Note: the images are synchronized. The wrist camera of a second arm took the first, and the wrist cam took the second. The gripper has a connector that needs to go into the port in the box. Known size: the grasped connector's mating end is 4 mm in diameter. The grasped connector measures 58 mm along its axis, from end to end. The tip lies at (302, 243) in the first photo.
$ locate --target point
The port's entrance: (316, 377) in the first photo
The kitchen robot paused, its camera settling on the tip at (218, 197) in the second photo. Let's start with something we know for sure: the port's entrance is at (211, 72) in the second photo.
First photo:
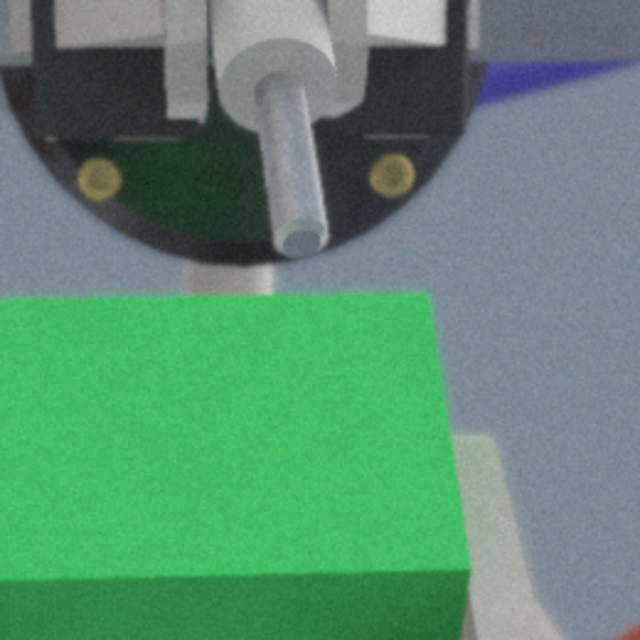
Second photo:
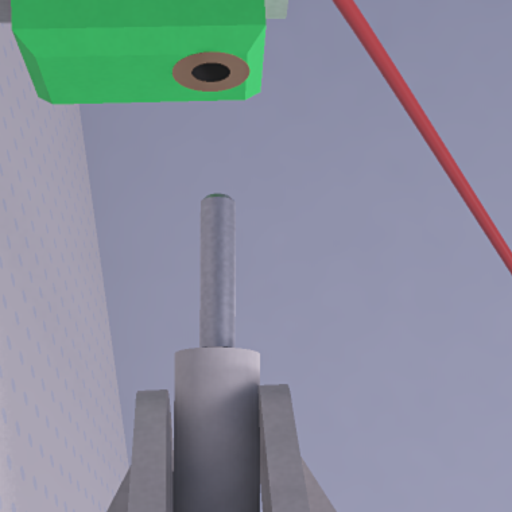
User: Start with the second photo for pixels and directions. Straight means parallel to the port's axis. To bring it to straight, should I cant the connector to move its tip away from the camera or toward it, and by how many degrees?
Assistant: Tip away from the camera, 3°
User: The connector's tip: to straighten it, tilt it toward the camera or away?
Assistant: Away, by 3°.
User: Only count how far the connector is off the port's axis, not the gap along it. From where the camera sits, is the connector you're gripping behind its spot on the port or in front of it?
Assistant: In front
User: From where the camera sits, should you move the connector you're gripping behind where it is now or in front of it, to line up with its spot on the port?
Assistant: Behind
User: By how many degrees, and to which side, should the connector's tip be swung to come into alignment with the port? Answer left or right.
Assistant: 3 degrees, left
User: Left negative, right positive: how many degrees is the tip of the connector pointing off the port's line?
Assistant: 3°
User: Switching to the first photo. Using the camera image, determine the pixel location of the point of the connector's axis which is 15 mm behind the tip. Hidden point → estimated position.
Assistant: (281, 111)
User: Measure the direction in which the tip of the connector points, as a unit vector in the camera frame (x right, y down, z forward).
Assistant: [0.10, 0.78, -0.62]
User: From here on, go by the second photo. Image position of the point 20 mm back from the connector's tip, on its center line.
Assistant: (217, 371)
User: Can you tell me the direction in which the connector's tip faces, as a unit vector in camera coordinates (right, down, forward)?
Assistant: [0.00, -1.00, 0.10]
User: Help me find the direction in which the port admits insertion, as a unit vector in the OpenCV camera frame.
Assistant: [-0.06, -0.99, 0.15]
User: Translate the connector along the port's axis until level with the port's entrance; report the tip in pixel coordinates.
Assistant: (211, 59)
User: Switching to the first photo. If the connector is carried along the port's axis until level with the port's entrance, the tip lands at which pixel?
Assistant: (315, 407)
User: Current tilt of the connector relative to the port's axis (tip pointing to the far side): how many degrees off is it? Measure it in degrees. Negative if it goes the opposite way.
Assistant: 4
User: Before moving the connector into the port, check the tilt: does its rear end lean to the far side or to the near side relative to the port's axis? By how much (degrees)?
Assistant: 4° to the near side
